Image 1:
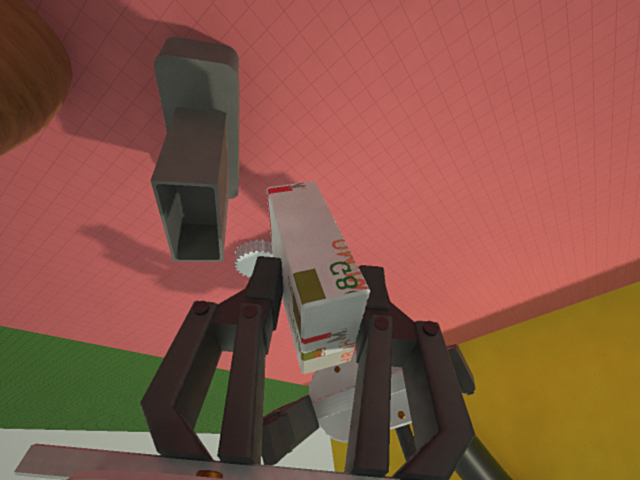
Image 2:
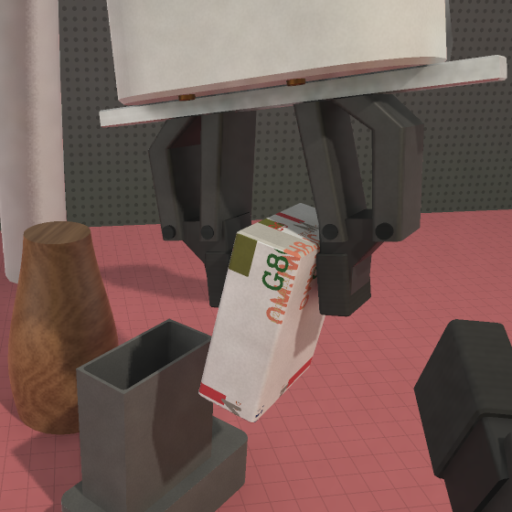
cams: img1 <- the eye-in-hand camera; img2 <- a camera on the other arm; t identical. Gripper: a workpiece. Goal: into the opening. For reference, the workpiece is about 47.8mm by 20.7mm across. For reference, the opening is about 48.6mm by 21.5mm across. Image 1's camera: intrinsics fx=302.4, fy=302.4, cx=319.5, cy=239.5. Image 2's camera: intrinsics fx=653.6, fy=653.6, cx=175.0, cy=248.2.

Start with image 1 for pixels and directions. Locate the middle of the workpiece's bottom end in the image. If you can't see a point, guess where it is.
(292, 226)

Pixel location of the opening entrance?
(192, 227)

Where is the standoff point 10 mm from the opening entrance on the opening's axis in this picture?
(189, 244)

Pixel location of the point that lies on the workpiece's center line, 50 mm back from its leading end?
(324, 319)

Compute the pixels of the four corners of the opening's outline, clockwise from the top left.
(155, 183), (214, 187), (220, 260), (175, 259)

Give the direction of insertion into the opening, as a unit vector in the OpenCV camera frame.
[-0.13, -0.76, 0.64]

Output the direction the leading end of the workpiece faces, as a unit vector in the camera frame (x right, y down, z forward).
[-0.29, -0.69, 0.67]

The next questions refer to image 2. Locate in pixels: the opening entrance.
(148, 352)

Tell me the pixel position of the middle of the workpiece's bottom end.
(257, 380)

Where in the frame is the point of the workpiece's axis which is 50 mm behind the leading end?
(293, 247)

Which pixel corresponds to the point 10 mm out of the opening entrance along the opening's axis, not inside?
(148, 329)

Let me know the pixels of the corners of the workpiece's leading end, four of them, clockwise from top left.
(200, 395), (261, 345), (307, 366), (251, 423)

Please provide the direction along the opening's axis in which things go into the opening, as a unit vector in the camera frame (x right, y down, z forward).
[-0.01, 0.93, 0.37]

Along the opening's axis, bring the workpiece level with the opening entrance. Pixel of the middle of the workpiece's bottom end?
(256, 389)

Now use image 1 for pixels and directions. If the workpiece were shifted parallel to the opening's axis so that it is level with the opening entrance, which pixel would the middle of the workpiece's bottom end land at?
(291, 220)

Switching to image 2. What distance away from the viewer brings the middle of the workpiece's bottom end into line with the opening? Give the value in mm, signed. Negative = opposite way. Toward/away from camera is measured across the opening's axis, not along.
22

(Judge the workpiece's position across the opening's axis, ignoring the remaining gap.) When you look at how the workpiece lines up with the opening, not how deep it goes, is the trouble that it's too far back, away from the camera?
No

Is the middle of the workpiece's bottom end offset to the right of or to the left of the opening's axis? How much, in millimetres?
right, 39 mm

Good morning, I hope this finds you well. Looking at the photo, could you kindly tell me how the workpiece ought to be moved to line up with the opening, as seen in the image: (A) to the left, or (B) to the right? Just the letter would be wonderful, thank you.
A

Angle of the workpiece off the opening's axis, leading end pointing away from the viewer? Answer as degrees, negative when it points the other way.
0

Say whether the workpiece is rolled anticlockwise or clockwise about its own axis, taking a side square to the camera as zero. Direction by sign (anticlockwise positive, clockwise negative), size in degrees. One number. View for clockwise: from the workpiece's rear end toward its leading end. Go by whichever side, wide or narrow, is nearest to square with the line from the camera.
-18

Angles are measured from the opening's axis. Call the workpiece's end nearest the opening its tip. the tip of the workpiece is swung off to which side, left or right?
left

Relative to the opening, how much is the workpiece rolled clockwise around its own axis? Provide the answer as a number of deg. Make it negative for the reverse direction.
-8
